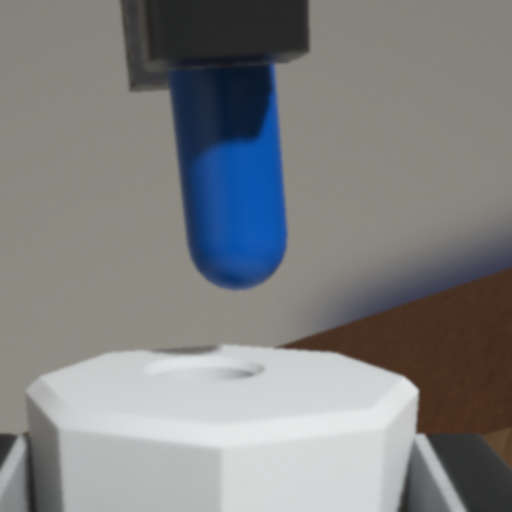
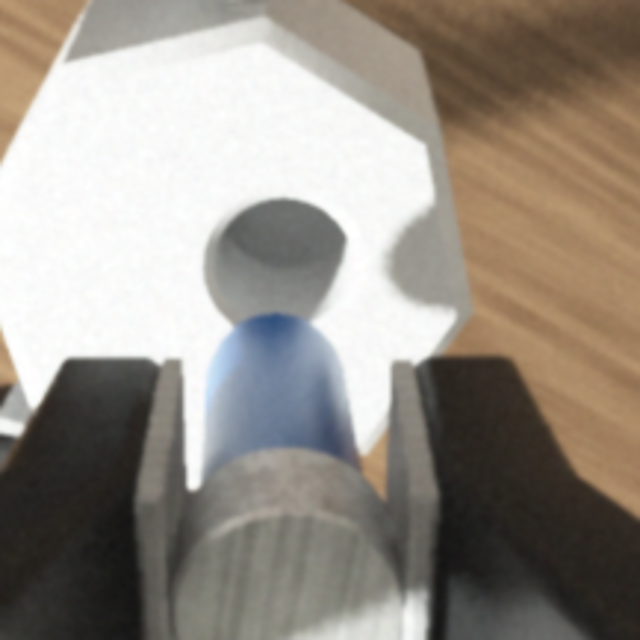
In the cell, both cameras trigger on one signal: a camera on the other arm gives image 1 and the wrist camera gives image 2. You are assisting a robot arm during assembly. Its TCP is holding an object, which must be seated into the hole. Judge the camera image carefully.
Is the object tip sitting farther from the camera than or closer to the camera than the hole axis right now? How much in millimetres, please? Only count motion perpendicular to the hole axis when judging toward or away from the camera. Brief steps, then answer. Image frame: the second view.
The second view: tip at [274, 360], hole at [284, 268]
The first view: tip at [241, 289], hole at [204, 368]
Let g be the gap along the axis, d the offset away from the second view's camera, and s the offset to the right in the second view
s ≈ -1.0 mm
In the second view it looks 9.8 mm out along the axis: 0.39 g + 0.92 d + 0.01 s = 9.8
In the first view it looks 11.7 mm out along the axis: 0.98 g + 0.03 d + 0.2 s = 11.7
Solving: g = 12.0 mm, d = 5.6 mm
=> farther, 5.6 mm

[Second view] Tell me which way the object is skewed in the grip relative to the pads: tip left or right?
left

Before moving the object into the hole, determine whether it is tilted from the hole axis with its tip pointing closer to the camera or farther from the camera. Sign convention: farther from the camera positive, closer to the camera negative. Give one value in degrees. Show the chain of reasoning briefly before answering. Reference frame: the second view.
If it were straight, the object would be seen about 26° from end-on
It's seen about 21° from end-on
Its rear end leans 26 - 21 = 5° closer to the camera, so its tip points farther from the camera
=> 5

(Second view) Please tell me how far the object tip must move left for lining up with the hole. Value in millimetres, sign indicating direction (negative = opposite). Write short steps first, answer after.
Tip at [274, 360], hole at [284, 268]
Gap along the axis ≈ 12.0 mm
Pushed straight in, it lands at [275, 313]
Its miss has a component of 8.4 px left
Scale that way ≈ 8.76 px/mm
Offset = 8.4 / 8.76 = 1.0 mm
=> -1.0

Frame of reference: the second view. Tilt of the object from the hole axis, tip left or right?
left

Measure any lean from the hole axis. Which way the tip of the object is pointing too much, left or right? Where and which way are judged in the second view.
It points too much to the left.
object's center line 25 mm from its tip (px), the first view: [224, 106]
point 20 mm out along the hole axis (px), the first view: [203, 232]
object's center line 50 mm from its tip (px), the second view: [286, 584]
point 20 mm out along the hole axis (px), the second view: [283, 346]
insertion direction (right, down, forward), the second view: [0.01, -0.54, 0.84]
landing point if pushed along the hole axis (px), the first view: [241, 368]
